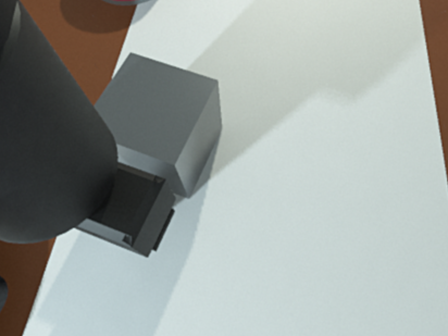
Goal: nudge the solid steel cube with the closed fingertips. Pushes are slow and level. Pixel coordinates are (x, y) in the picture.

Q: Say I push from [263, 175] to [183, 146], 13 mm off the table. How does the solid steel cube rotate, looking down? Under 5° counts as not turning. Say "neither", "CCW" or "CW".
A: neither
